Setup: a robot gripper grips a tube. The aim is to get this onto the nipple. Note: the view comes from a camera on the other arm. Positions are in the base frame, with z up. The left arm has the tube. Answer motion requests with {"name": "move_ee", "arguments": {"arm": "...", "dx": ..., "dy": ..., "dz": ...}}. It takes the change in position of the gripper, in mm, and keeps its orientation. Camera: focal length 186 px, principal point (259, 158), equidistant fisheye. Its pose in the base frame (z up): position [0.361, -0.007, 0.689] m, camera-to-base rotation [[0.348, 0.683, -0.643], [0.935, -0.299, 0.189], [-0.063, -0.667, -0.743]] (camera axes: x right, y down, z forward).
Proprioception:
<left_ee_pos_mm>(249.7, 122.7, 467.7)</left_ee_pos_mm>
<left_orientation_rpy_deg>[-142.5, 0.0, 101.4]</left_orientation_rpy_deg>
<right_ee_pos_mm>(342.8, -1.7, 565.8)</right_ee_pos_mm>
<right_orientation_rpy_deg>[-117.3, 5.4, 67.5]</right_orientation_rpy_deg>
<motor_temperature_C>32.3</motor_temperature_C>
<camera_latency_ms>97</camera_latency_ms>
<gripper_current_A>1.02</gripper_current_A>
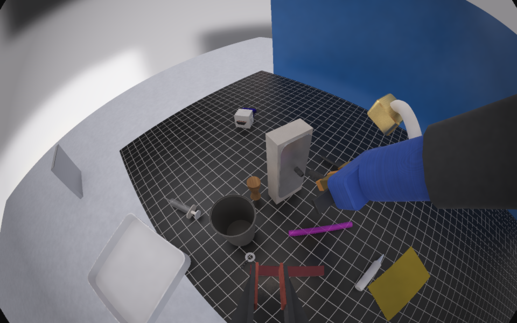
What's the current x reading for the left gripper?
249.7 mm
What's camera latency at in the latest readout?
97 ms
